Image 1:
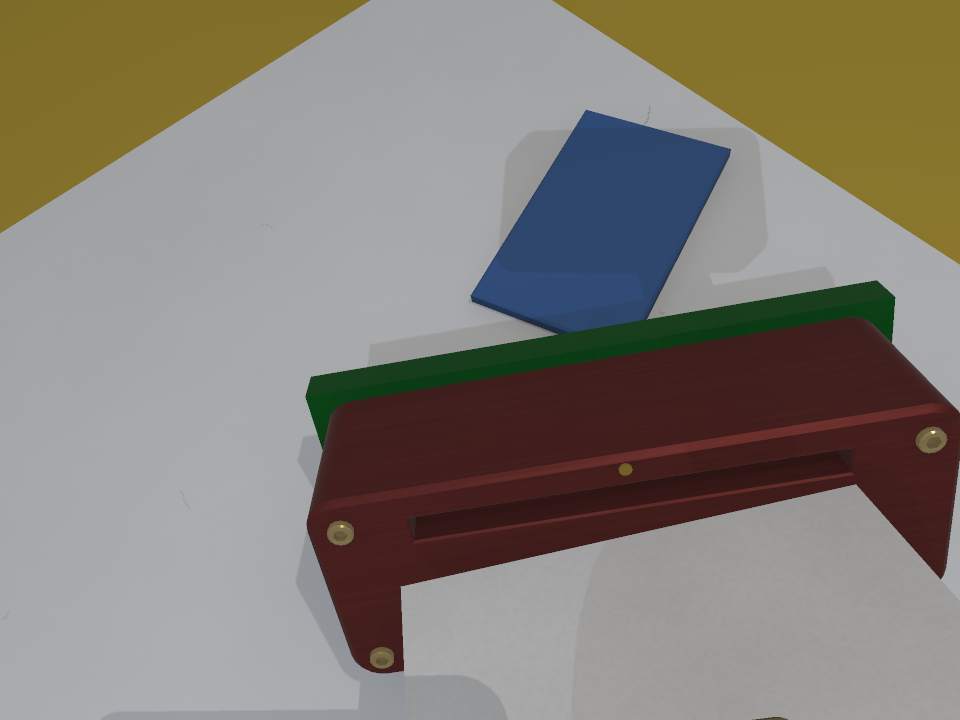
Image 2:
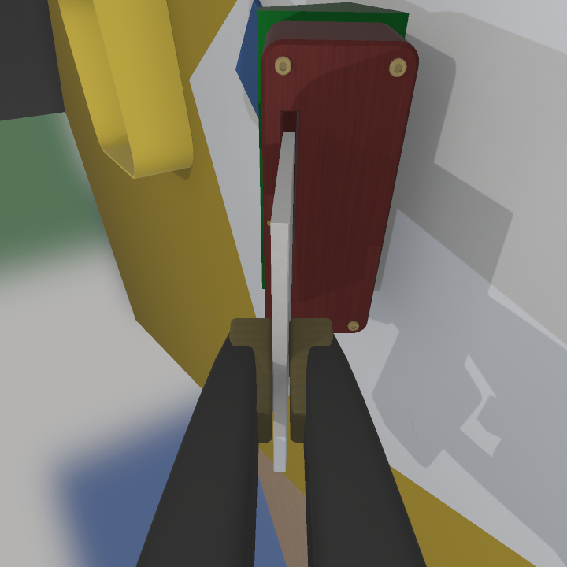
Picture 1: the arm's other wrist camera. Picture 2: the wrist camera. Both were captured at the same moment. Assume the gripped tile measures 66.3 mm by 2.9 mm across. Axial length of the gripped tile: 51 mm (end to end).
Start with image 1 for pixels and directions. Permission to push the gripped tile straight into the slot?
Not yet. Swing the gripped tile's rear end 5° left, pivoting on its leading end. Shift the gripped tile 0.17 cm right. Then slide it straight in.
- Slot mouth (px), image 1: (628, 496)
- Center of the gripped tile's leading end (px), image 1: (629, 542)
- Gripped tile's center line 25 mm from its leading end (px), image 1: (687, 678)
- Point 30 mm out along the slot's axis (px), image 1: (674, 651)
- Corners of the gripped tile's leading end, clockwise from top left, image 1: (400, 585), (855, 483), (854, 499), (405, 600)
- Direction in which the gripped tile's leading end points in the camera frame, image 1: [-0.10, -0.44, 0.89]
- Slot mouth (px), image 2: (287, 223)
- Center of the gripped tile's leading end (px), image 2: (287, 245)
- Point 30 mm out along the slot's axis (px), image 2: (287, 284)
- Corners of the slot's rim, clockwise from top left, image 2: (281, 111), (299, 112), (291, 303), (279, 303)
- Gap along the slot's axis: 1.00 cm
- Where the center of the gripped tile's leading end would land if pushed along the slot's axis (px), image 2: (287, 227)
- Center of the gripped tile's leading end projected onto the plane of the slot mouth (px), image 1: (617, 498)

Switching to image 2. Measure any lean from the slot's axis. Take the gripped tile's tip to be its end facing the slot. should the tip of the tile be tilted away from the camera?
no
